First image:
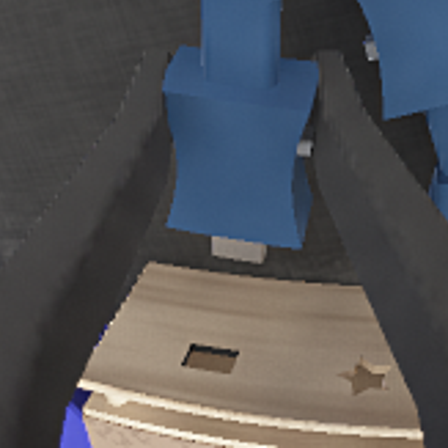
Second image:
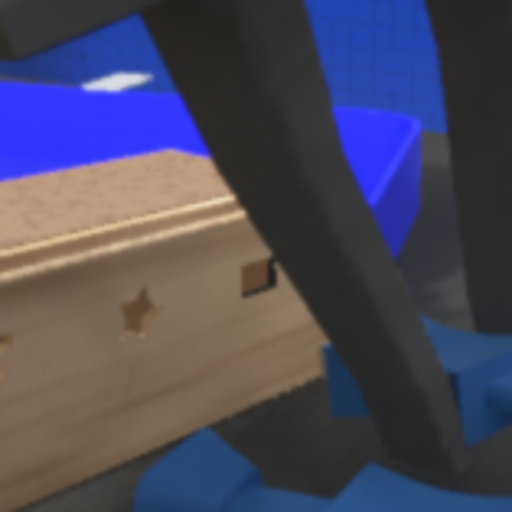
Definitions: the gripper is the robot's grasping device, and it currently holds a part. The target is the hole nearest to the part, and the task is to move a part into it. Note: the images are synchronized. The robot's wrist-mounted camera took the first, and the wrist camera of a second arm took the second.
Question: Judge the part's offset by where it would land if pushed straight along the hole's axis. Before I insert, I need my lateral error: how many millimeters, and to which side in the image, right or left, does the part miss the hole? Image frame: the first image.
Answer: 8.2 mm, right
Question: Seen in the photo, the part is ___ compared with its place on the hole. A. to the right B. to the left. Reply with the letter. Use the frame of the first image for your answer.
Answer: A
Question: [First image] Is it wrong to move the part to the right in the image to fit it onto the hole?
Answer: Yes
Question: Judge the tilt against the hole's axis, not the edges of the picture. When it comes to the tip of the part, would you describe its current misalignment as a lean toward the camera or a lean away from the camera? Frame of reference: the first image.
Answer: Away
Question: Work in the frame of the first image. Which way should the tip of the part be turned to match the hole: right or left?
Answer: Right
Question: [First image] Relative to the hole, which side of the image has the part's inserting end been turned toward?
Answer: Left
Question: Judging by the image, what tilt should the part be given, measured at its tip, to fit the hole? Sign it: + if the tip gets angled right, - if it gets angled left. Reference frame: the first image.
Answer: 2.3°
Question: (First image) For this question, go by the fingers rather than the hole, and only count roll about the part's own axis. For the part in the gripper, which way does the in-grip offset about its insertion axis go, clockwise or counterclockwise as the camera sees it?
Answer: clockwise
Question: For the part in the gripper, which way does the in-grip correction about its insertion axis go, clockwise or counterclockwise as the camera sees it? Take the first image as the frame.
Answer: counterclockwise
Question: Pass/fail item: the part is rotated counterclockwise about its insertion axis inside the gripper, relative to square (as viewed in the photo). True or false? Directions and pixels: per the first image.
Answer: False
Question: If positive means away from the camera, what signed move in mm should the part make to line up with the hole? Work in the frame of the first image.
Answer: -6.9 mm
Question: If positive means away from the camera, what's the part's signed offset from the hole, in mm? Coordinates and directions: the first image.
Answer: +6.9 mm
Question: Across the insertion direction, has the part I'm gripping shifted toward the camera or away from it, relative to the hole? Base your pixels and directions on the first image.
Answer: It has shifted away from the camera.
